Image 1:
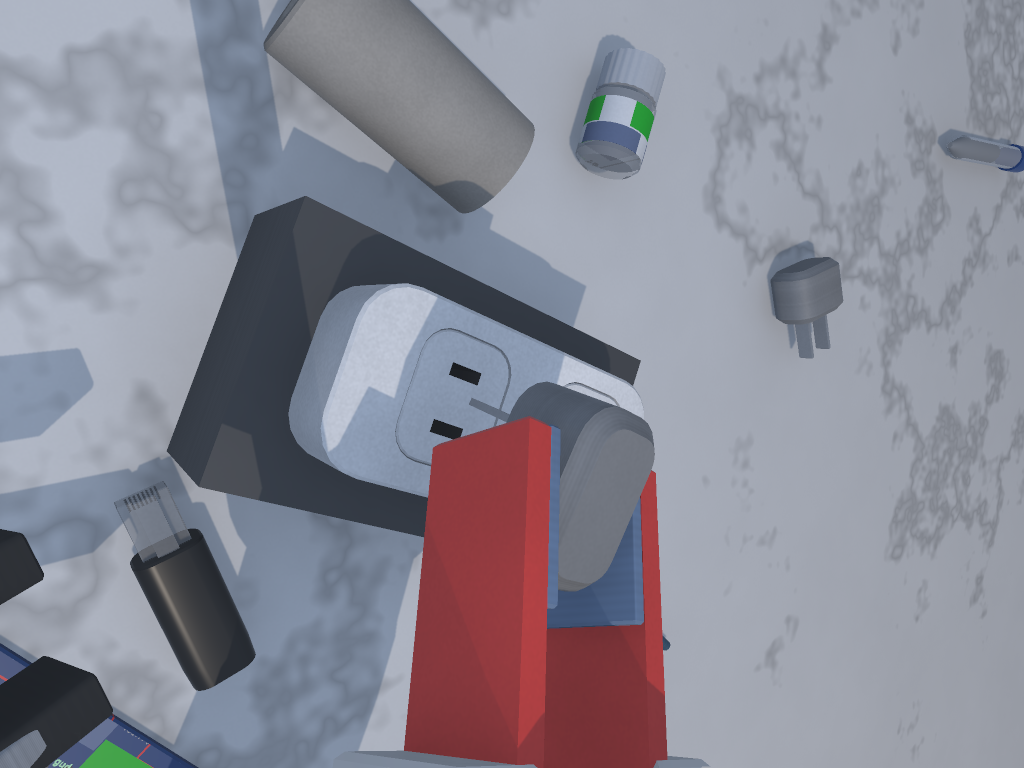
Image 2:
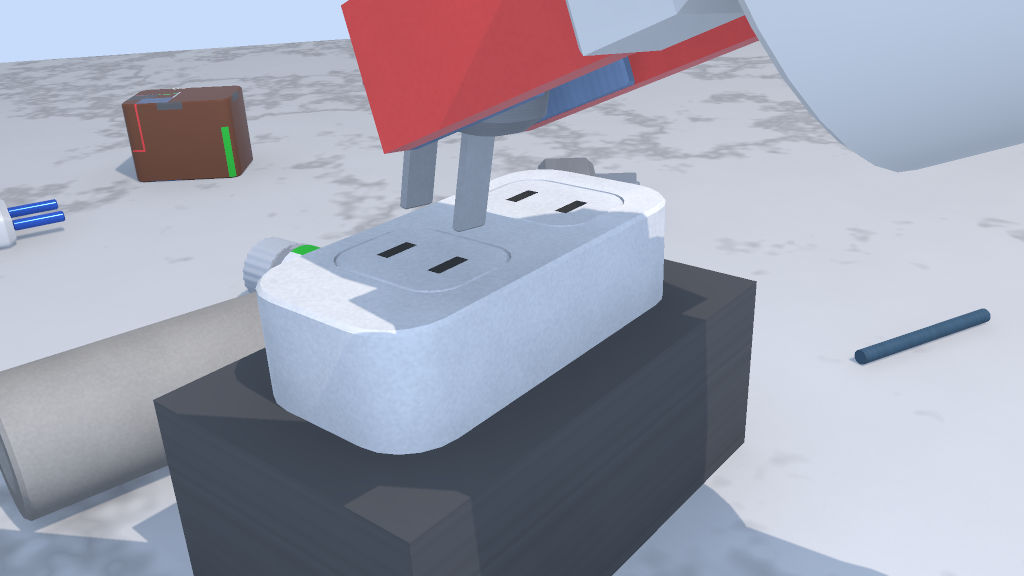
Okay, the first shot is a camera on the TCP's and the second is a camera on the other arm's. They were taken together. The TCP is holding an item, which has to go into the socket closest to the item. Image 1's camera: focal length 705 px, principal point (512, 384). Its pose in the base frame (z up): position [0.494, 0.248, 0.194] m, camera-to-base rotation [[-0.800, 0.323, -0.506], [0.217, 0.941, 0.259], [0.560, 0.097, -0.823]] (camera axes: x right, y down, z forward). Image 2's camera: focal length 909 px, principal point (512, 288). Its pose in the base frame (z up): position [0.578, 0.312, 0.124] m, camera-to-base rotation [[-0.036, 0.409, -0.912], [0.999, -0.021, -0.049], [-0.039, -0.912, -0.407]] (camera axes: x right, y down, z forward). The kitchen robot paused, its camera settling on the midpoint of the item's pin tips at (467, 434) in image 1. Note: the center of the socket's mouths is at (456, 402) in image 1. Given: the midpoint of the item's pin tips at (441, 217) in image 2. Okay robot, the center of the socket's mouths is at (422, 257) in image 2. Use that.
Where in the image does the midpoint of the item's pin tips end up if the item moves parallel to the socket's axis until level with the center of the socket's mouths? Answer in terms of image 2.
(445, 264)
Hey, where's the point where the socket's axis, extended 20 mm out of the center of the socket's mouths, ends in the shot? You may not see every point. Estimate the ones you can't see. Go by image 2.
(412, 147)
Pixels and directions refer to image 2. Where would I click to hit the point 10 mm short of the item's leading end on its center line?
(447, 160)
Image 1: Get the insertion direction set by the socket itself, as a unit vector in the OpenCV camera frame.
[-0.56, -0.10, 0.82]
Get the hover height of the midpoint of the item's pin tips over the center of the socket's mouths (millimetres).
8.7 mm
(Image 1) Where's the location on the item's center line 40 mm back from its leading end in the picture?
(606, 507)
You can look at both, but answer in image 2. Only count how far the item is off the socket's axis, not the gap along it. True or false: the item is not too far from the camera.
True
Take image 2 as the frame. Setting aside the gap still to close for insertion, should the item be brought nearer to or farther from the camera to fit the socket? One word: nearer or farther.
farther
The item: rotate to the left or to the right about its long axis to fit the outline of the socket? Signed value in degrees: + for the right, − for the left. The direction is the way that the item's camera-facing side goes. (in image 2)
2.2
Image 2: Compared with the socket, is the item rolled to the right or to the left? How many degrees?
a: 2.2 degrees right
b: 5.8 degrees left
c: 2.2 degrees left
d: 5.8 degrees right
c
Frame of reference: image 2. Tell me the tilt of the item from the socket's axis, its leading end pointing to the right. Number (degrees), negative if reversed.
-9.0
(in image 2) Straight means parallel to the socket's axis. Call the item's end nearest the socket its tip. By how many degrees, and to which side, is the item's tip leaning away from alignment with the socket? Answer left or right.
9.0 degrees, left
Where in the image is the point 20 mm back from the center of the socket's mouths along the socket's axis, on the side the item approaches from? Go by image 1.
(507, 414)
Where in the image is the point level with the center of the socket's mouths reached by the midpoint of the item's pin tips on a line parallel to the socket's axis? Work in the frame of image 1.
(447, 427)
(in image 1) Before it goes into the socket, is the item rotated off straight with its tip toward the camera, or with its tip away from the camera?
It's rotated with its tip toward the camera.
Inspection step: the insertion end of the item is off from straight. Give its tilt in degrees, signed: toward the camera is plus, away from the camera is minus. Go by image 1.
5.8°
